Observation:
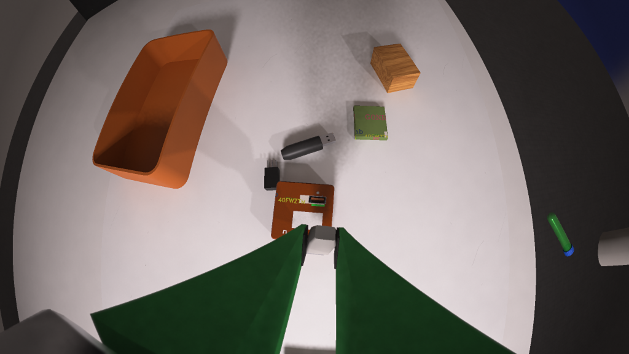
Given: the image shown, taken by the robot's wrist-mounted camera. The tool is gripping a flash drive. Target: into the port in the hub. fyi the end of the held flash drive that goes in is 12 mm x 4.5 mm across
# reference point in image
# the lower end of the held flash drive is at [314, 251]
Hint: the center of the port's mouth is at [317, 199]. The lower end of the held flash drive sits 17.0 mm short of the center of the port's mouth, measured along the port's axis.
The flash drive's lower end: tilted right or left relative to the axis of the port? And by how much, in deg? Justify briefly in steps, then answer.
Lower end at [314, 251]
30 mm back along its center line: [323, 236]
If it were straight, that would be at [312, 253]
The difference has a component of 10.7 px right
At about 1.89 px/mm, that's 10.7 / 1.89 = 5.7 mm
Its upper end leans asin(5.7 / 30) = 11° that way, so its lower end points left
So: Left, 11 deg

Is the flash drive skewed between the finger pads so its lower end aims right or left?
Left

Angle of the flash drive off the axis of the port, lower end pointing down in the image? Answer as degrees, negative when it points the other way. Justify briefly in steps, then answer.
Lower end at [314, 251]
30 mm back along its center line: [323, 236]
If it were straight, that would be at [312, 253]
The difference has a component of 17.1 px up in the image
At about 1.87 px/mm, that's 17.1 / 1.87 = 9.1 mm
Its upper end leans asin(9.1 / 30) = 18° that way, so its lower end points down in the image
So: 18

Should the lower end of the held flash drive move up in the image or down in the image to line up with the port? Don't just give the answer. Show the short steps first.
Lower end at [314, 251], port at [317, 199]
Gap along the axis ≈ 17.0 mm
Pushed straight in, it lands at [315, 250]
Its miss has a component of 50.8 px down in the image
Scale that way ≈ 1.36 px/mm
Offset = 50.8 / 1.36 = 37.4 mm
So: Up

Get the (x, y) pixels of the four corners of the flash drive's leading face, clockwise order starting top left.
[306, 247], [324, 249], [323, 255], [305, 253]

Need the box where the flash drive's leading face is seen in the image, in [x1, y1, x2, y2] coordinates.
[305, 247, 324, 255]

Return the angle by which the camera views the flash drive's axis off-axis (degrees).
18 deg

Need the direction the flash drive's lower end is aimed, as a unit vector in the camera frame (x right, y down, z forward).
[-0.15, 0.55, 0.82]

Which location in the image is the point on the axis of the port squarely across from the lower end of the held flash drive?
[316, 195]
